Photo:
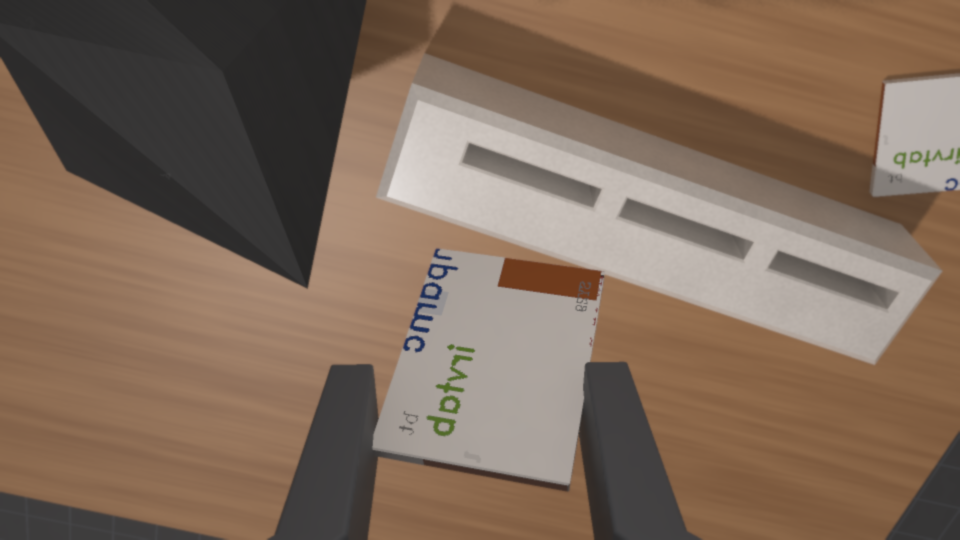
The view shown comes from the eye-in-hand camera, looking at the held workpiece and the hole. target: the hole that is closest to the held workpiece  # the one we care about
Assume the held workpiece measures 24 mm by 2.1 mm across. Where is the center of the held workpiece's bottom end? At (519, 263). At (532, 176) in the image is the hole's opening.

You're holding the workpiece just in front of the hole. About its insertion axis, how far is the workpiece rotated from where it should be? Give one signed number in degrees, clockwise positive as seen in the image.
-19°

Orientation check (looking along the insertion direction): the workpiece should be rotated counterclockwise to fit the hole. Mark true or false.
False

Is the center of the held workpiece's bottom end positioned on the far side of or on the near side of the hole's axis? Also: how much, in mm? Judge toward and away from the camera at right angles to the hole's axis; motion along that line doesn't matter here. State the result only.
near side, 3.4 mm

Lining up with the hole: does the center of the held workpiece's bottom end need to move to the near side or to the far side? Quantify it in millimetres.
far side, 3.4 mm

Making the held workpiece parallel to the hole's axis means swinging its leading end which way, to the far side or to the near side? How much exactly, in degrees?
far side, 22°

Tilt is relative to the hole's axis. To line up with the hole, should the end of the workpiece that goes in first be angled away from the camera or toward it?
away
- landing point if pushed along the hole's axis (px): (521, 159)
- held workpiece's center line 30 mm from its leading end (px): (471, 454)

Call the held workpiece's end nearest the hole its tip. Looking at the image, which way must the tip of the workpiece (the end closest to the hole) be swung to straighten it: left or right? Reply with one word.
left

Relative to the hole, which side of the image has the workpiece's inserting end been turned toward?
Right
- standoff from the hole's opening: 39.4 mm
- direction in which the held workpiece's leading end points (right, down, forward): [0.22, -0.76, 0.61]
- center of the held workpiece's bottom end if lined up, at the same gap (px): (533, 284)
